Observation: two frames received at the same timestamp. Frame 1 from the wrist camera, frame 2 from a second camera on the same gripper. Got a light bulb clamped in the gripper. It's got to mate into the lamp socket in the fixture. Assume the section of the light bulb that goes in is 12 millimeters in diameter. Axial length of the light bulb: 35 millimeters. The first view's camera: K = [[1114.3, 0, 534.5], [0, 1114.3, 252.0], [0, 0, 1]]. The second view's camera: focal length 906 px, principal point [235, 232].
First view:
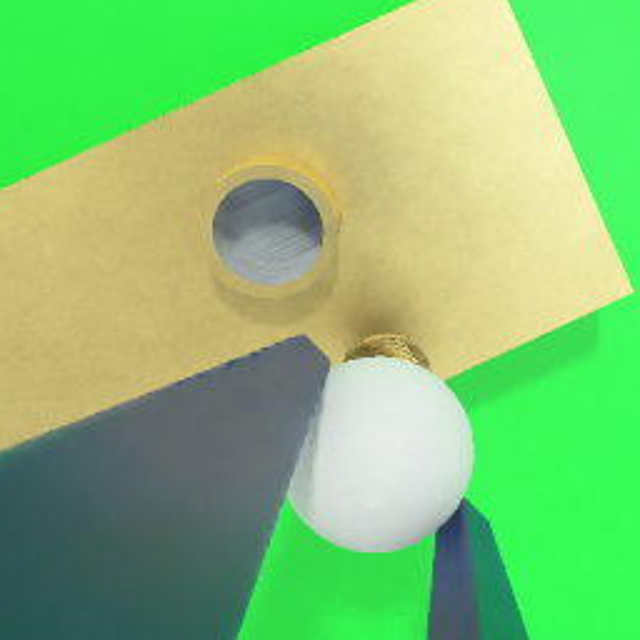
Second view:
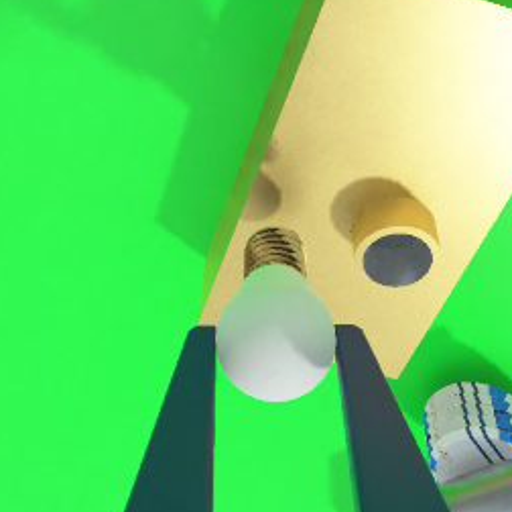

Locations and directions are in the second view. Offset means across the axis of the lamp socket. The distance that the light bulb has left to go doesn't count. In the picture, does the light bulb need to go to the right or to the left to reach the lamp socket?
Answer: It needs to go to the right.
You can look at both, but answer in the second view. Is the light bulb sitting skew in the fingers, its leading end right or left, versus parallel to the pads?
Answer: right
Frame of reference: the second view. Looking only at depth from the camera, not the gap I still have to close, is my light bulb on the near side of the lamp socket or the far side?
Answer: It's on the near side.
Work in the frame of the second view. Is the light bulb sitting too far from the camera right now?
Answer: No
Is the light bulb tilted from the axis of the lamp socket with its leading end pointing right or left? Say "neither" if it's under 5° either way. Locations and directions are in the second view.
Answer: neither
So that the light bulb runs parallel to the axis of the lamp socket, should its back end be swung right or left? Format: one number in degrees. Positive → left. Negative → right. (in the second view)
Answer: 1
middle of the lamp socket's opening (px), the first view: [268, 232]
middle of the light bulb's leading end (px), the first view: [386, 376]
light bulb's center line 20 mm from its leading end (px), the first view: [379, 435]
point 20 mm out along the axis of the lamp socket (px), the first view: [248, 269]
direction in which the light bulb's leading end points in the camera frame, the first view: [-0.09, -0.22, 0.97]
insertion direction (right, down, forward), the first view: [-0.13, -0.21, 0.97]
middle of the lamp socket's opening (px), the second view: [397, 260]
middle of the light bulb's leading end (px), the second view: [275, 249]
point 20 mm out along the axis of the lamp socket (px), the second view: [407, 334]
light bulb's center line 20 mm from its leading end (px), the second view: [275, 320]
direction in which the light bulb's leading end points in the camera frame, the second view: [0.03, -0.59, 0.80]
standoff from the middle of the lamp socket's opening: 0.4 mm
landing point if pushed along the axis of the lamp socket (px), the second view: [275, 248]
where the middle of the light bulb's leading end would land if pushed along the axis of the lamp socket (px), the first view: [386, 375]
